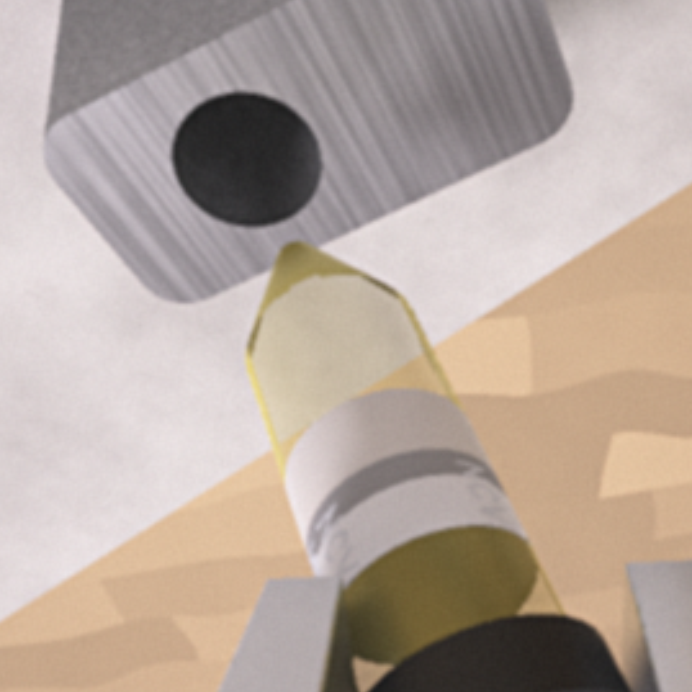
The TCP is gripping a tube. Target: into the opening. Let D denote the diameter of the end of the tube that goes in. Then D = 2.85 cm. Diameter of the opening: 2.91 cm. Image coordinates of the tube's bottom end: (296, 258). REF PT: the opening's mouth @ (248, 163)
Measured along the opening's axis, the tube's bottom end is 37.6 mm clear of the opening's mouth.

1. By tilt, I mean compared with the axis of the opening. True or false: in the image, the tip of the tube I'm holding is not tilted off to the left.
False

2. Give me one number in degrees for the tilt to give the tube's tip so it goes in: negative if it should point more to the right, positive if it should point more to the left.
-9°

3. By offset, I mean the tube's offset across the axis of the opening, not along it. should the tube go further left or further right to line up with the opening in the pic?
further left

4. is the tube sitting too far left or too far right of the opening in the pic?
too far right

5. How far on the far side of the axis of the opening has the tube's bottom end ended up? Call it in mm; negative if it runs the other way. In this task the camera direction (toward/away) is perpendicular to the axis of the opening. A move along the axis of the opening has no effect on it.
-3.9
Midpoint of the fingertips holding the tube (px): (487, 645)
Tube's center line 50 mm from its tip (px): (377, 454)
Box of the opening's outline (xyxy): [171, 91, 322, 227]
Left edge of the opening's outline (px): (172, 165)
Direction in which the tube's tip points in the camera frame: [-0.35, -0.75, 0.56]
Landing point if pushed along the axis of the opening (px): (281, 143)
